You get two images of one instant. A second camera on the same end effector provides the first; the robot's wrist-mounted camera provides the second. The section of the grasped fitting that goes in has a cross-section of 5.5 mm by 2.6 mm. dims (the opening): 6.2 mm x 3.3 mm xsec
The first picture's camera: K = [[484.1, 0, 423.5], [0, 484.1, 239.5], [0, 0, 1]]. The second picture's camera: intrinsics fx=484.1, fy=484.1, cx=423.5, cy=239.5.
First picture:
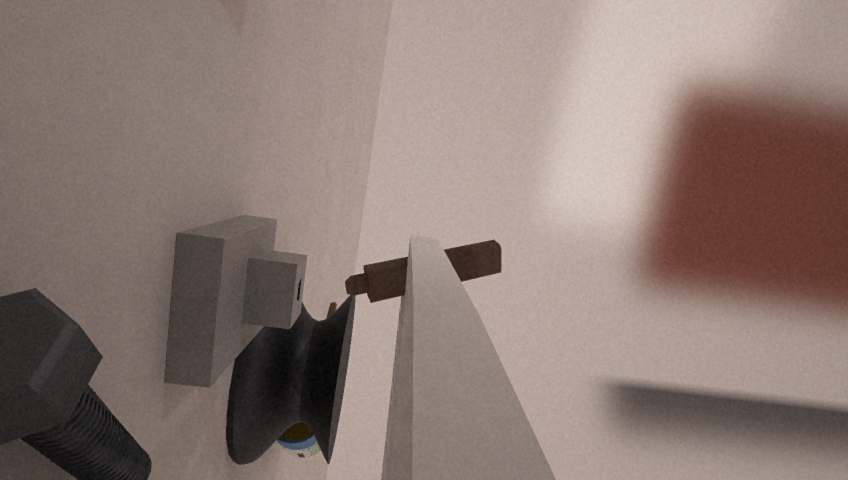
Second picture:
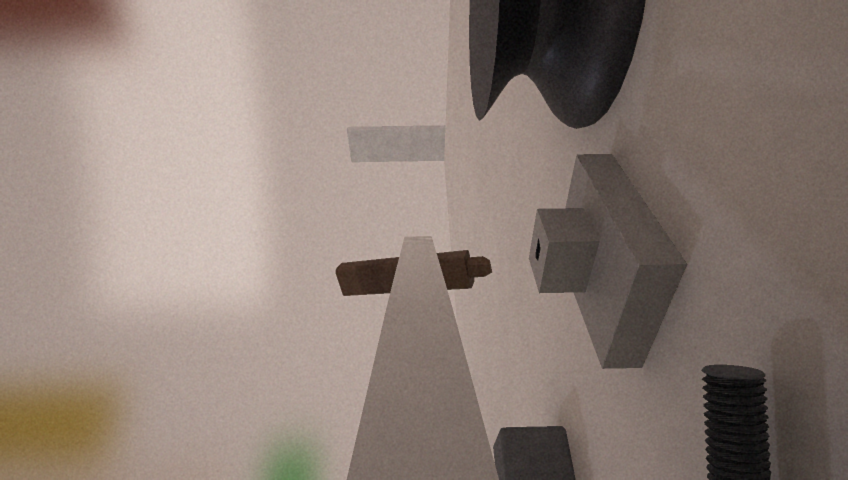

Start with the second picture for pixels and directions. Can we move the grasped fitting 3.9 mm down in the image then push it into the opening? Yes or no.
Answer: No. That move goes the wrong way. Tilt the grasped fitting's rear end 4° up in the image and 21° toward the camera, pivoting on its tip. Turn it 15° clockwise, as seen from its rear end. Shift the grasped fitting 3.9 mm up in the image. Then guide it straight in.

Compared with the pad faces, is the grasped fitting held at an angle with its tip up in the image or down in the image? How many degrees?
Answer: up, 12°

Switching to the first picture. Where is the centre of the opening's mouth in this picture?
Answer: (299, 290)

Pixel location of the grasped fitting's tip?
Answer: (346, 288)

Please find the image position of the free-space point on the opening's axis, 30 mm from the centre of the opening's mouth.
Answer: (414, 305)

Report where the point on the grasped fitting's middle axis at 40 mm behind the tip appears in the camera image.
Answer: (490, 257)

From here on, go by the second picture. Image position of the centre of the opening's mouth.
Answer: (538, 250)

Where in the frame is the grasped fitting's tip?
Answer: (490, 267)

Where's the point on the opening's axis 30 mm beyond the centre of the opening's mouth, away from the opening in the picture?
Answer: (418, 253)

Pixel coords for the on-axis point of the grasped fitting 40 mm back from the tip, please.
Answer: (349, 278)

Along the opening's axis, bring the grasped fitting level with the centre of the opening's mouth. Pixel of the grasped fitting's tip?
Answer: (538, 266)

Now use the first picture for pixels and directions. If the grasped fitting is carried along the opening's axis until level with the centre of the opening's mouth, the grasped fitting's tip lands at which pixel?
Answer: (298, 282)
